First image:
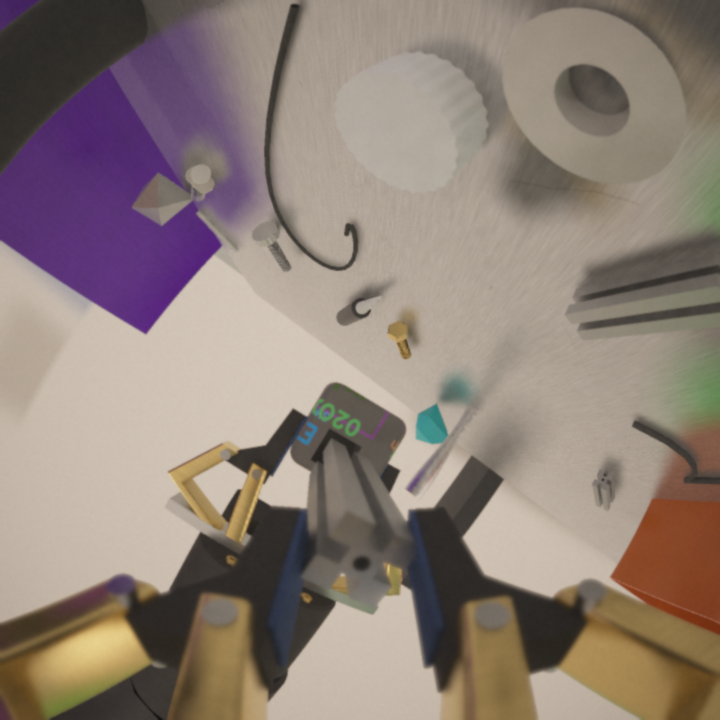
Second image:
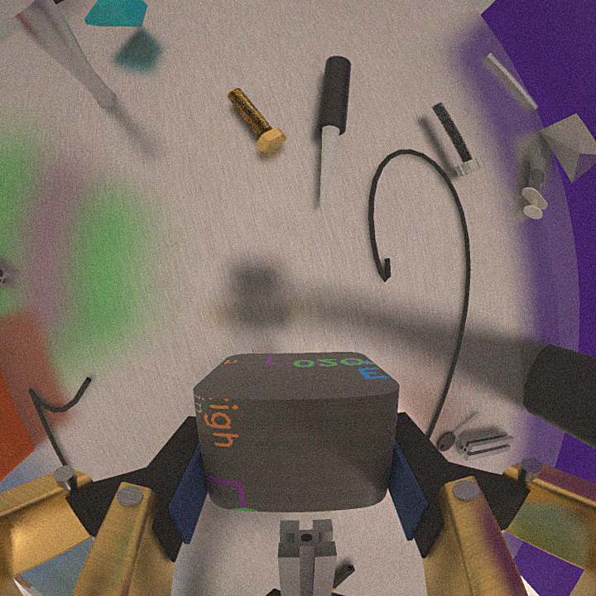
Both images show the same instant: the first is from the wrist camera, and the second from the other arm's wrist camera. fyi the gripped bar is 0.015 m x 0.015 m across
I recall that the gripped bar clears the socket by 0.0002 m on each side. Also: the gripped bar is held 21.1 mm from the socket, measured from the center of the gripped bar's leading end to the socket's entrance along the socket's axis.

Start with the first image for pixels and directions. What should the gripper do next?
It's lined up and straight, so push it straight in.

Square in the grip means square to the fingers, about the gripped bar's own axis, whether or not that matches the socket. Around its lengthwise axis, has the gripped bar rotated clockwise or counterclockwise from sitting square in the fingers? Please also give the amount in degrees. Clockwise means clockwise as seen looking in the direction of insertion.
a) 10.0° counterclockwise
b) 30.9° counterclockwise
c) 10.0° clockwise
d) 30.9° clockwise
d

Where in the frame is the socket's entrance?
(336, 453)

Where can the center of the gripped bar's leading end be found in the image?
(339, 467)

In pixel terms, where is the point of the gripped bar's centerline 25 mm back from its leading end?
(344, 490)

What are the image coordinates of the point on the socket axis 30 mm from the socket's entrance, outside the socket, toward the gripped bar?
(340, 474)

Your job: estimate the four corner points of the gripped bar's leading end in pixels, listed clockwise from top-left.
(331, 438), (368, 459), (346, 494), (309, 474)

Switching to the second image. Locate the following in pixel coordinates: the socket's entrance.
(307, 483)

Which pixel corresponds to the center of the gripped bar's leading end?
(306, 537)

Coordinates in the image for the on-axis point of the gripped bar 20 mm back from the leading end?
(305, 573)

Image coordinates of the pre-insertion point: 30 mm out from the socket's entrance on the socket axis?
(306, 555)

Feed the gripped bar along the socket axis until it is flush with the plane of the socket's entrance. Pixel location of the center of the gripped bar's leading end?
(307, 483)

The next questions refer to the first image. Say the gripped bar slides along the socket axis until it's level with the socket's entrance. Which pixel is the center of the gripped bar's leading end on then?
(336, 453)

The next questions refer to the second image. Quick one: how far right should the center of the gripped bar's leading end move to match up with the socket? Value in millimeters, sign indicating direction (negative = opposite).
0.0
